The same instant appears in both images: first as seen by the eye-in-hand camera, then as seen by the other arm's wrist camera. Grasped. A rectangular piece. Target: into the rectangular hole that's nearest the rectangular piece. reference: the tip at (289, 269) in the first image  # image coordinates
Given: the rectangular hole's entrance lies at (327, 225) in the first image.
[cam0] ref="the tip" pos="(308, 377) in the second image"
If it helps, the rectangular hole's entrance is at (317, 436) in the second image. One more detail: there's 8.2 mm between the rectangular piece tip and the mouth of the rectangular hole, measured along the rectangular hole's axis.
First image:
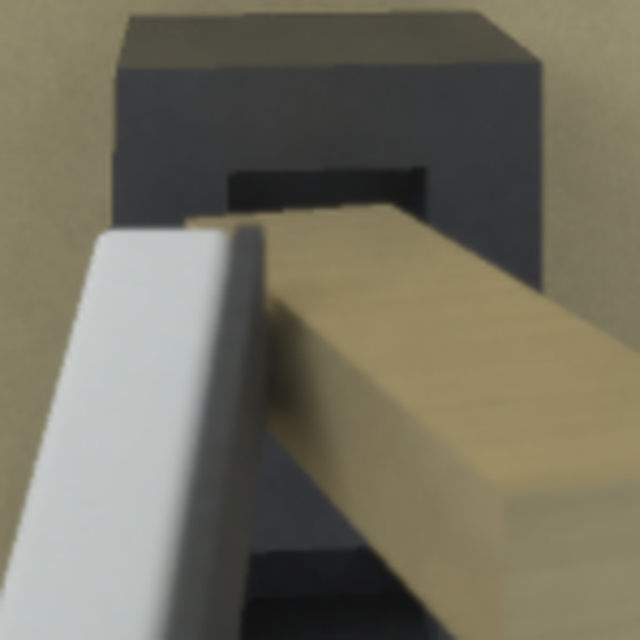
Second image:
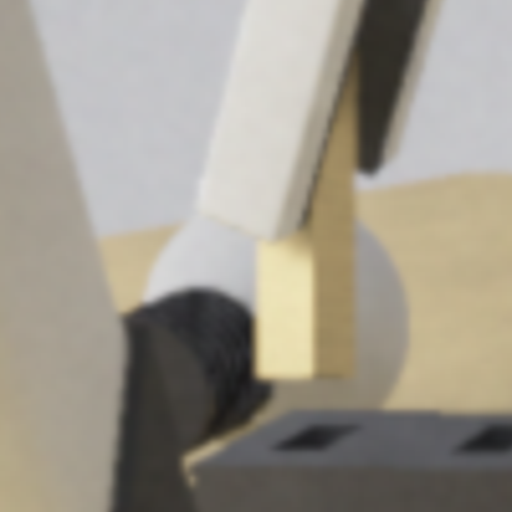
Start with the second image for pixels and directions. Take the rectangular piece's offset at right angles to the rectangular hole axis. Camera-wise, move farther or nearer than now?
Farther
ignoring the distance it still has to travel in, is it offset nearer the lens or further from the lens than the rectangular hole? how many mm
nearer the lens, 3 mm
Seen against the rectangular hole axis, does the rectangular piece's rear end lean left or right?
right
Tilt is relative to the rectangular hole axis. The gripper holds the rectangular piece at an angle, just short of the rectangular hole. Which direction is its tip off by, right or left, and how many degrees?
Left, 6 degrees
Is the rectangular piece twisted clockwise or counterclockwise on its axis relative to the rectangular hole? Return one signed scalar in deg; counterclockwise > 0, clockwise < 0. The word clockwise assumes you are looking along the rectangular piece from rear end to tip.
0
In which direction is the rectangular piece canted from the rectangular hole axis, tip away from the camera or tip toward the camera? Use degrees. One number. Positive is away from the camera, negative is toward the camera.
-12
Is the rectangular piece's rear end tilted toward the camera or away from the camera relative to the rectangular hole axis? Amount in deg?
12° away
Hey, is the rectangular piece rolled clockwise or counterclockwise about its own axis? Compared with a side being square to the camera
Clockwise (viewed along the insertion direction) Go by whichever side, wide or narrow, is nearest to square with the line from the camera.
clockwise
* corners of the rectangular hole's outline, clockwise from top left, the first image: (227, 171), (427, 167), (427, 279), (225, 285)
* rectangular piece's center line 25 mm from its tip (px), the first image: (418, 373)
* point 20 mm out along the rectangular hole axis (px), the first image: (349, 296)
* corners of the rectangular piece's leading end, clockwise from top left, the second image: (258, 376), (311, 376), (356, 378), (305, 377)
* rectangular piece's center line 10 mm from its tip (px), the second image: (308, 294)
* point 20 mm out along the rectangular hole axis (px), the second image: (301, 277)
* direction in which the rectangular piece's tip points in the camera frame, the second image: [-0.01, 1.00, 0.08]
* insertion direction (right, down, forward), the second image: [0.07, 0.95, 0.29]
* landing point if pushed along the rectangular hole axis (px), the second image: (314, 442)
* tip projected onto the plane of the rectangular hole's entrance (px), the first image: (283, 242)
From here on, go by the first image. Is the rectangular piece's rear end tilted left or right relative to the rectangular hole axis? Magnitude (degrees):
13° right
